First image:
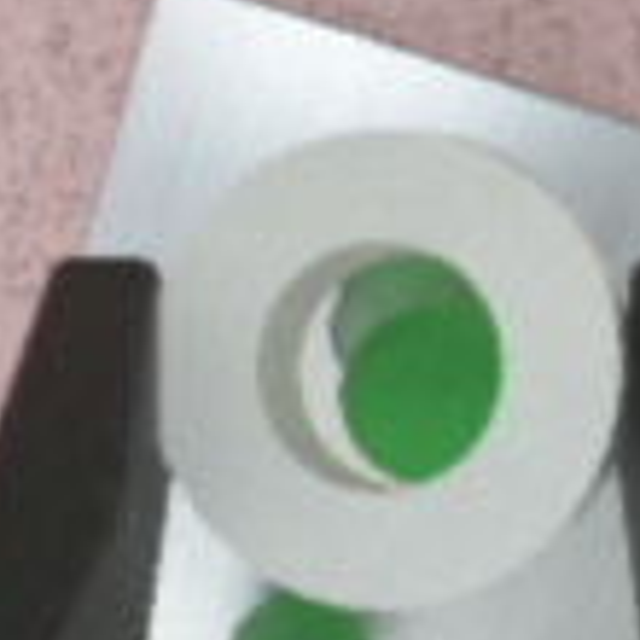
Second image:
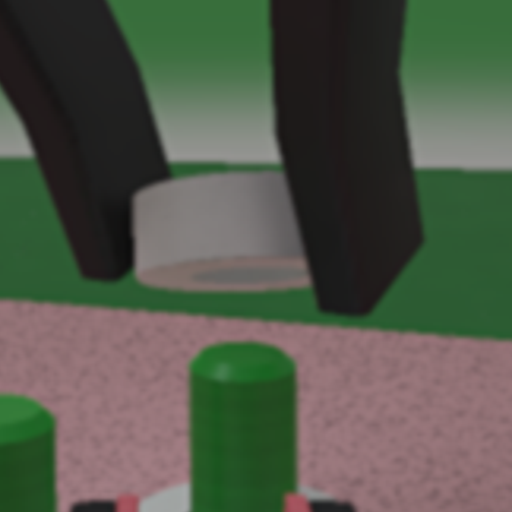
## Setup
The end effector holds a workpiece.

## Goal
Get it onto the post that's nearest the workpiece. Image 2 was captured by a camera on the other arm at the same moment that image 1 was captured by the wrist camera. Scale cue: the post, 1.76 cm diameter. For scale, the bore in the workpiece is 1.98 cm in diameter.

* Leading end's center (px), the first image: (412, 370)
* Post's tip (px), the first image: (435, 403)
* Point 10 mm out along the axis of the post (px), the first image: (440, 436)
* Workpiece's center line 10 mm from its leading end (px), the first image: (387, 367)
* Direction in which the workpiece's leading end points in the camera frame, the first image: [0.21, 0.06, 0.98]
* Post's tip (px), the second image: (242, 352)
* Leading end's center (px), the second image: (250, 275)
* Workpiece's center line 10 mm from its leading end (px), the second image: (247, 215)
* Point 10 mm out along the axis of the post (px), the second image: (242, 291)
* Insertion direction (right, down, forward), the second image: [0.01, 0.99, 0.11]
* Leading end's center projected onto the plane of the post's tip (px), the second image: (250, 341)
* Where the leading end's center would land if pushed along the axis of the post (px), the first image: (408, 337)
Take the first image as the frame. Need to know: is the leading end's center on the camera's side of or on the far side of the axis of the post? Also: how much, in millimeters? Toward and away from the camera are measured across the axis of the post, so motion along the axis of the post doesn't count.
Camera's side, 6.4 mm
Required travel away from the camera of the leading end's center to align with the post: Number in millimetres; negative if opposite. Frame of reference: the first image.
+6.4
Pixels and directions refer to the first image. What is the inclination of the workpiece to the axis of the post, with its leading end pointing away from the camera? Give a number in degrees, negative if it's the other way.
+18.6
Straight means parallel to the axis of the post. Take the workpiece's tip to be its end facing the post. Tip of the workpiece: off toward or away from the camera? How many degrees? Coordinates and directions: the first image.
Away, 18.6°
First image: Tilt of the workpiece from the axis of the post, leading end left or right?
Right
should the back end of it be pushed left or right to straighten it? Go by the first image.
right
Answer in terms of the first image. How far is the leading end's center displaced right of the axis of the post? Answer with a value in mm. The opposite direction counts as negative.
-1.5
